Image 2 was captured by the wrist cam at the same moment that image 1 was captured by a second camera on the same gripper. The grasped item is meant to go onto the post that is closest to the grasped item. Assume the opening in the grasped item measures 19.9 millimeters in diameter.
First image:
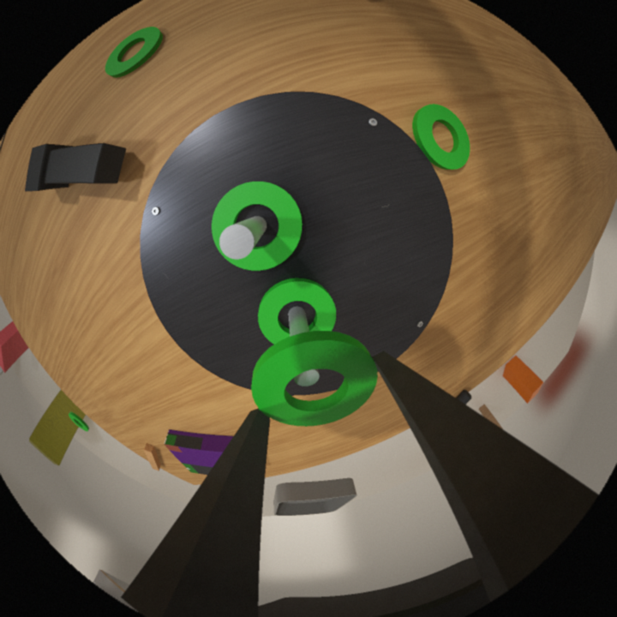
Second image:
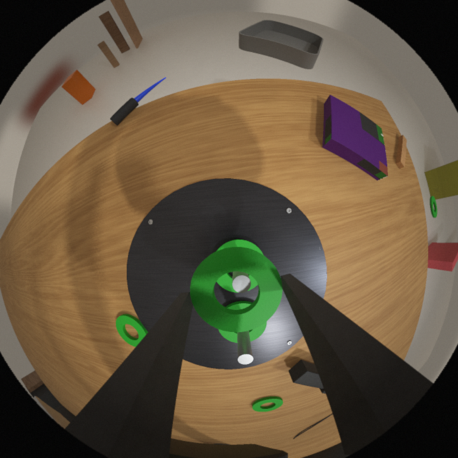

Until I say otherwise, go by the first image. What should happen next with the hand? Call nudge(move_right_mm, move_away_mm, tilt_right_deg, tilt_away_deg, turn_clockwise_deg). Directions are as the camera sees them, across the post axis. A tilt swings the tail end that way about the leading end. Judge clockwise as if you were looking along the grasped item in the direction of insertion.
nudge(-2.3, 1.9, 0, 0, 0)
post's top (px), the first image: (306, 377)
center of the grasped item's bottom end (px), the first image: (314, 381)
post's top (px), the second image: (241, 284)
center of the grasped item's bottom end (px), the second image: (236, 290)
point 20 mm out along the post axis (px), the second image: (244, 301)
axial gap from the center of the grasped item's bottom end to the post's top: 4 mm
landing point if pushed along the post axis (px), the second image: (236, 287)
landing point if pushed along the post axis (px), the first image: (312, 372)
